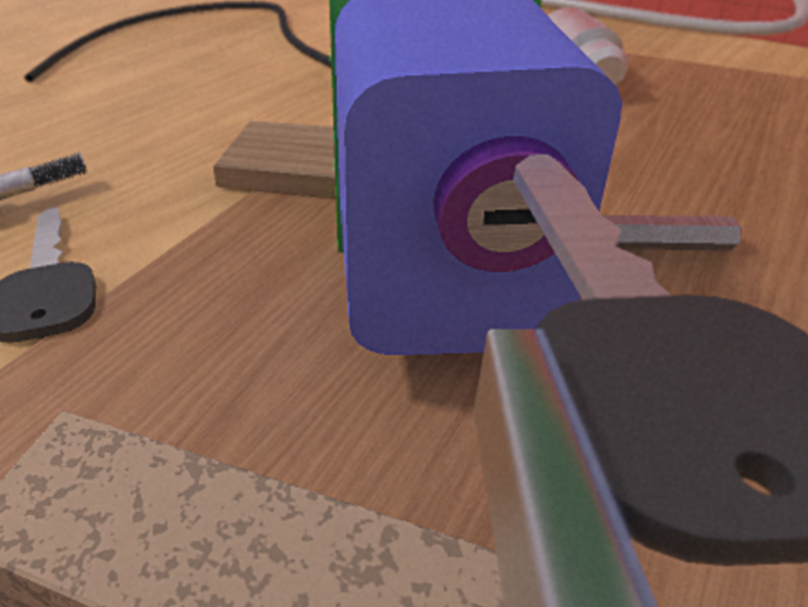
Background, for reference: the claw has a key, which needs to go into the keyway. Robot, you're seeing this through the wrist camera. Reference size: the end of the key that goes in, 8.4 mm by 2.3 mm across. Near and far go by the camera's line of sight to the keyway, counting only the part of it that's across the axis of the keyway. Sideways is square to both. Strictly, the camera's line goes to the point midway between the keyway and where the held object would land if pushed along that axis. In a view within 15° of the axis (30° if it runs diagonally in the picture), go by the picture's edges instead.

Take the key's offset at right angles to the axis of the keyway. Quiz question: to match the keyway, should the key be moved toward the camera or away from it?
Away from it
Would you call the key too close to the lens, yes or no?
Yes
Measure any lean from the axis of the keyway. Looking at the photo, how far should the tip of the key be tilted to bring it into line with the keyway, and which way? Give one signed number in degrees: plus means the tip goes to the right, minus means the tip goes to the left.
2°
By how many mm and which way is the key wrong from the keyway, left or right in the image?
7 mm right
